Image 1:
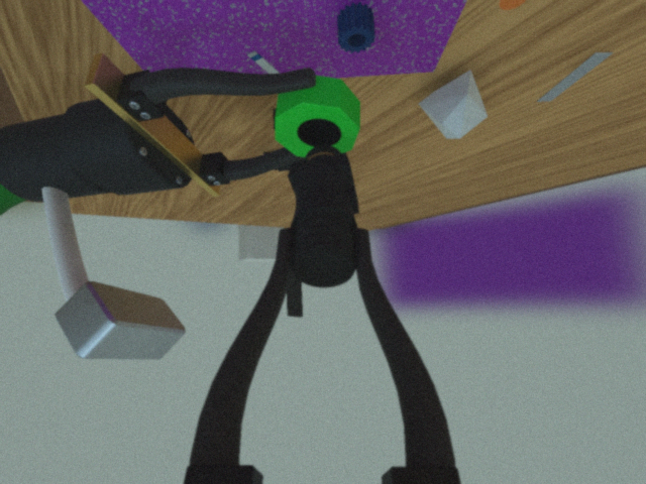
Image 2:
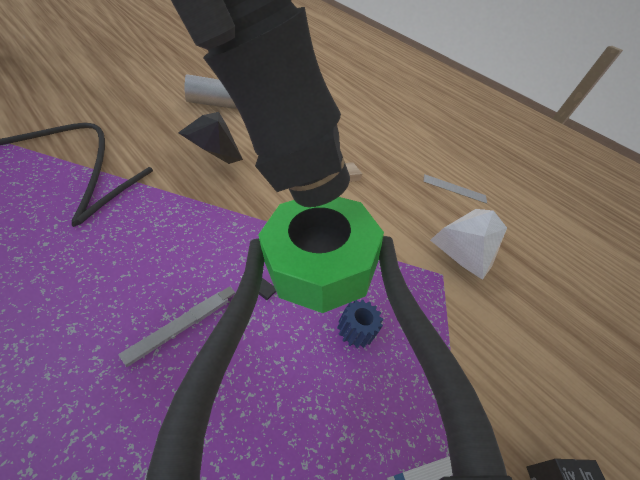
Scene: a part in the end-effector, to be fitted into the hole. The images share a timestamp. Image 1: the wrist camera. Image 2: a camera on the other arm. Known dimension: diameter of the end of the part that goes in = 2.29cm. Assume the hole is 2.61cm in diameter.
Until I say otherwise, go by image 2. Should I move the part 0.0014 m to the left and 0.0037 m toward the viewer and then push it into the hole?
No. Tilt the part's back end 20° to the right and 8° toward the viewer, pivoting on its tip. Then make that move, and push it straight in.
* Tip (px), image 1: (324, 161)
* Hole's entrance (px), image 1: (319, 133)
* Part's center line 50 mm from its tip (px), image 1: (324, 225)
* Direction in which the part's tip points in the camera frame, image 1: [0.01, -0.75, 0.66]
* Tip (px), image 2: (322, 188)
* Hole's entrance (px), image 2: (319, 228)
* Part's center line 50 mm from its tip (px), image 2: (260, 49)
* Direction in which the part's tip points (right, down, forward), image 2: [0.36, 0.70, 0.62]
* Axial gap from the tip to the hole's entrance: 0.0184 m
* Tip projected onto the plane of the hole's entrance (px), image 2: (322, 222)
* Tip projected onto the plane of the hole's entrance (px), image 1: (325, 134)

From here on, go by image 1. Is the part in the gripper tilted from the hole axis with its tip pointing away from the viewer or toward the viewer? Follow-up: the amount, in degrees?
Away, 21°

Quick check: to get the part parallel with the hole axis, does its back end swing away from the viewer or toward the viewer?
Away
